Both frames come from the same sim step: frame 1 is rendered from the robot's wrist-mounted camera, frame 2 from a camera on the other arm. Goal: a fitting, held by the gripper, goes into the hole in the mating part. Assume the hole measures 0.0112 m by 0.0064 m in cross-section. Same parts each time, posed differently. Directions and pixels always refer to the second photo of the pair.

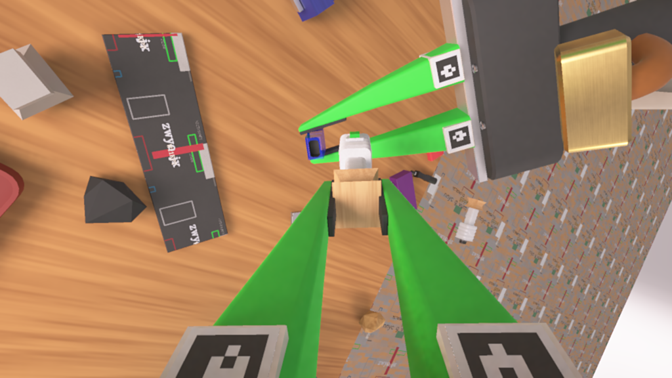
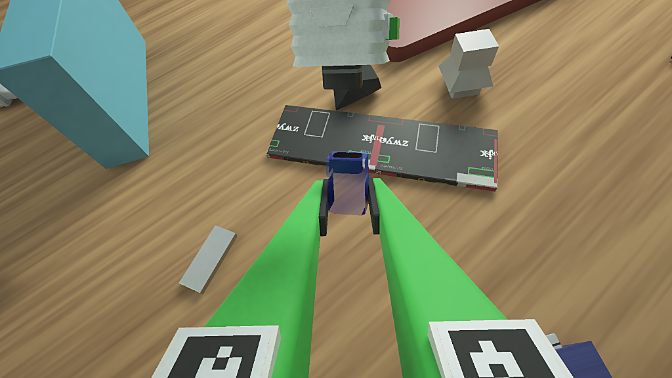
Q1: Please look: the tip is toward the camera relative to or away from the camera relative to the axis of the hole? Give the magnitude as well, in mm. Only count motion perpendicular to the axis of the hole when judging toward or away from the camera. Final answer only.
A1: toward, 26.4 mm
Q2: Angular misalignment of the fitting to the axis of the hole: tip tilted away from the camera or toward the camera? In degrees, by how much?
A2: 0°
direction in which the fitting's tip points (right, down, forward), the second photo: [0.05, 0.90, 0.42]

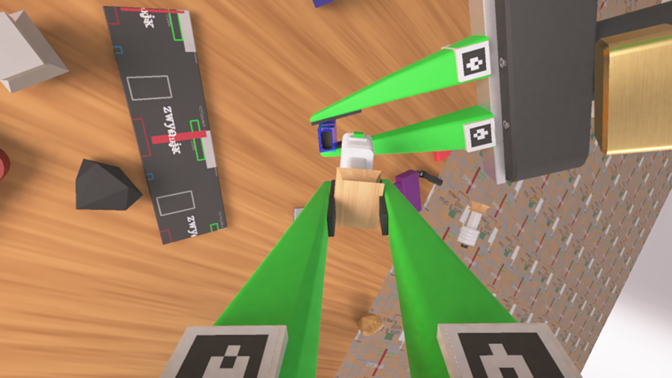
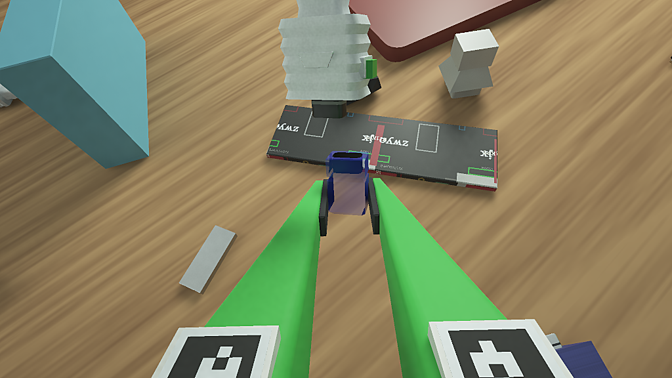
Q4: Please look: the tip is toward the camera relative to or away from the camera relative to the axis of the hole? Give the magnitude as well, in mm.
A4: toward, 15.9 mm
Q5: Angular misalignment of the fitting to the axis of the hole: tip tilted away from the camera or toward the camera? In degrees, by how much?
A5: 0°
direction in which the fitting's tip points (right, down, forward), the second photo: [0.05, 0.90, 0.42]

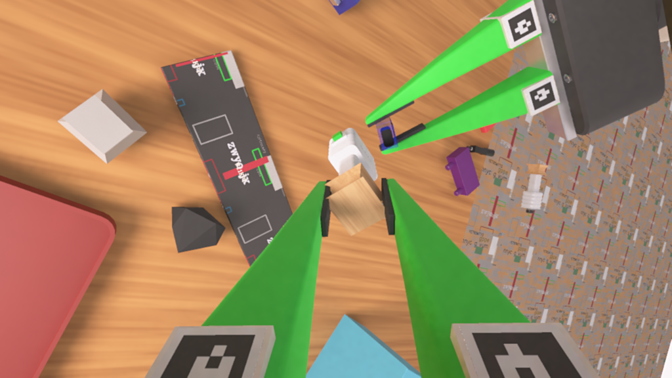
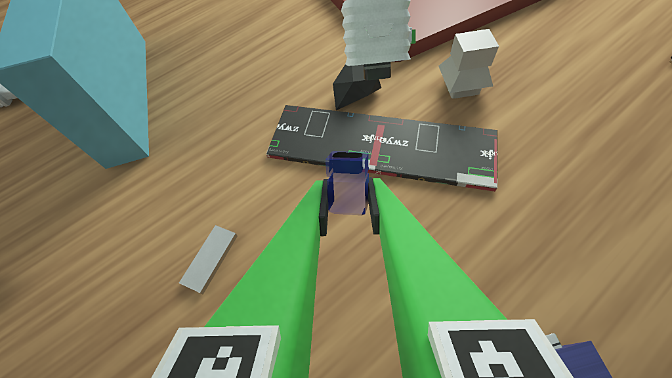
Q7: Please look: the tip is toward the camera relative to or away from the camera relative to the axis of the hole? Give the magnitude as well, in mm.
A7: away, 18.8 mm
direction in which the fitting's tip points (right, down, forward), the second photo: [0.10, 0.90, 0.42]

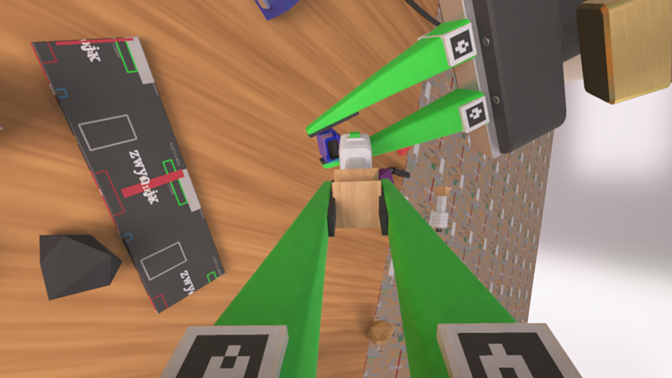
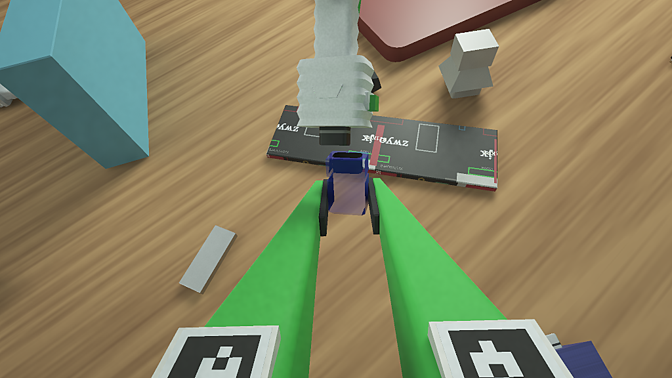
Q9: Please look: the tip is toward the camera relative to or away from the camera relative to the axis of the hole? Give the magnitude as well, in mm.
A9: toward, 9.3 mm
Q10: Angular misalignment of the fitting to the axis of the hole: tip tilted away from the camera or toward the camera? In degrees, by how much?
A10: toward, 16°
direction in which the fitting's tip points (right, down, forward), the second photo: [-0.02, 0.99, 0.15]
